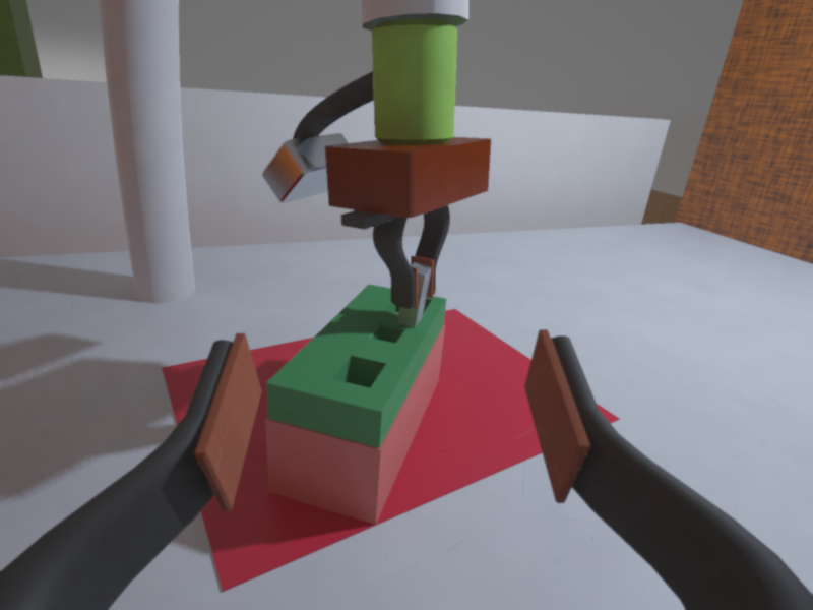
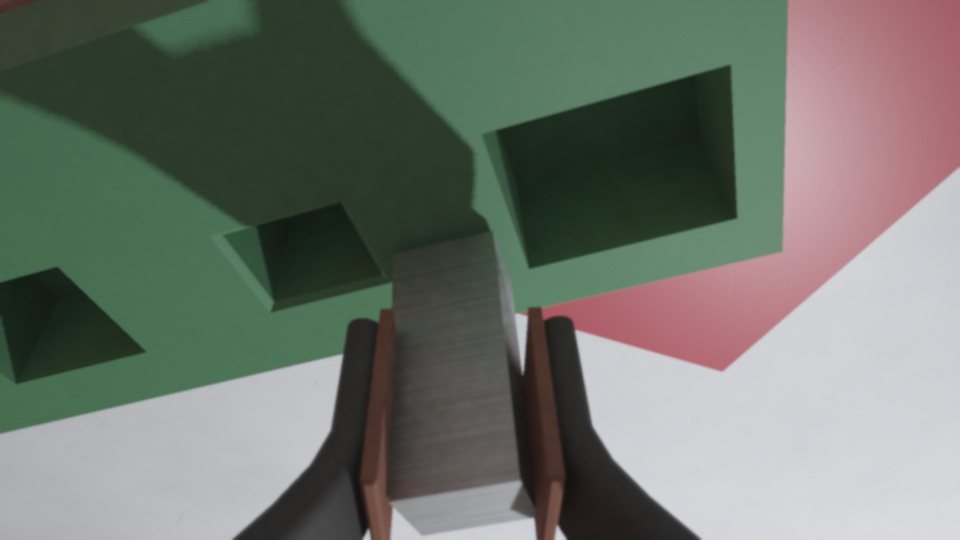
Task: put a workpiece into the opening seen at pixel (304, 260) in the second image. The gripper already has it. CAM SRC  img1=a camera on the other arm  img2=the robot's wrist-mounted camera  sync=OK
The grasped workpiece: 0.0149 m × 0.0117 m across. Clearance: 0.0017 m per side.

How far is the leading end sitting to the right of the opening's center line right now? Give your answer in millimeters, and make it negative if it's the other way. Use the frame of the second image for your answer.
22
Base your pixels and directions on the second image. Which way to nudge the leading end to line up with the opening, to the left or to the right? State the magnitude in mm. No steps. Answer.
Left, 22 mm
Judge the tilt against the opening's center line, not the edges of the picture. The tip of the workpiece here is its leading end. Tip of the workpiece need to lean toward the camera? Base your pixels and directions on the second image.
No
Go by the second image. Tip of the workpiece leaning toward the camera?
Yes
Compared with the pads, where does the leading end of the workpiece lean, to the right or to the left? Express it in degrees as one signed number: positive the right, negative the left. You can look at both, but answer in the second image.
-2
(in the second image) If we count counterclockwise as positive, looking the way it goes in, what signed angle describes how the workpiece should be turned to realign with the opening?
2°
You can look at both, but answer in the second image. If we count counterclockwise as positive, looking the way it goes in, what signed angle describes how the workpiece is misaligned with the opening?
-2°
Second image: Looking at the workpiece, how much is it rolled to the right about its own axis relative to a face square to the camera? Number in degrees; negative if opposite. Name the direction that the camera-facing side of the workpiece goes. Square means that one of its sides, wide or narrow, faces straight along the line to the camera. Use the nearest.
-14
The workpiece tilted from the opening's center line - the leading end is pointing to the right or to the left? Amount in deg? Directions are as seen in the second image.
Left, 2°
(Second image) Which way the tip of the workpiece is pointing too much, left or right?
It points too much to the left.
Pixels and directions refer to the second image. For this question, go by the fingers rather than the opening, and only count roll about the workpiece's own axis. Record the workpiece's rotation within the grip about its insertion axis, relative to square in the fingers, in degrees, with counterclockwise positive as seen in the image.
+15°
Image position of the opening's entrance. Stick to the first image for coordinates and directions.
(387, 333)
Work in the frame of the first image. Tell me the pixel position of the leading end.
(409, 320)
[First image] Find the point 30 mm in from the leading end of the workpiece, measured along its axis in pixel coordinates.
(417, 278)
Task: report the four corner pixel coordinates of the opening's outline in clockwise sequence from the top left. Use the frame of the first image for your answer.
(381, 324), (404, 329), (395, 342), (371, 337)
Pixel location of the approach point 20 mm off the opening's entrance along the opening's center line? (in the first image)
(389, 303)
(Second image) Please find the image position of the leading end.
(453, 267)
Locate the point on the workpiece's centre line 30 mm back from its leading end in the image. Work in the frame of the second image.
(464, 457)
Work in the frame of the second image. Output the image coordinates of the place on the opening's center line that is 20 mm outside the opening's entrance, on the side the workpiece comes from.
(284, 371)
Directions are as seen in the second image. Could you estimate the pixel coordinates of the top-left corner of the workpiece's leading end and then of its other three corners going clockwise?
(392, 253), (493, 230), (511, 280), (418, 300)
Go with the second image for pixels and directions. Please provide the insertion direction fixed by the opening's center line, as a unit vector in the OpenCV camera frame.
[-0.05, -0.71, 0.71]
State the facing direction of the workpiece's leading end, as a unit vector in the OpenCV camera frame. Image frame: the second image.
[-0.07, -0.77, 0.64]
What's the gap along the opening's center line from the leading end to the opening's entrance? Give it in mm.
1 mm
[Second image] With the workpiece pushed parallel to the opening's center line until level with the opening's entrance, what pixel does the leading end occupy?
(453, 263)
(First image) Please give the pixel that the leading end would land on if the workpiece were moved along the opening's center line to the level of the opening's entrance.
(409, 321)
